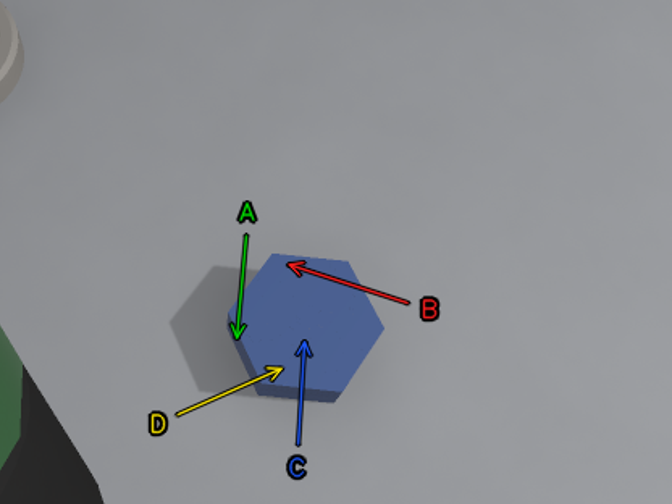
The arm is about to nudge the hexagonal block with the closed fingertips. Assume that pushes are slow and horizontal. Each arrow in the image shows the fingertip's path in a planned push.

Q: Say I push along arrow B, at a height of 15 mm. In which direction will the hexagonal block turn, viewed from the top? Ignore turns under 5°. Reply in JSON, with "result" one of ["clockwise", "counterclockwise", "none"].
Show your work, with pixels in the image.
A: The push goes from (407, 303) to (289, 264).
In the image, it goes mostly left.
The center of mass is at (302, 328).
The push's line passes above the center of mass.
Pushing left, above the center of mass, turns it counterclockwise.
Answer: {"result": "counterclockwise"}
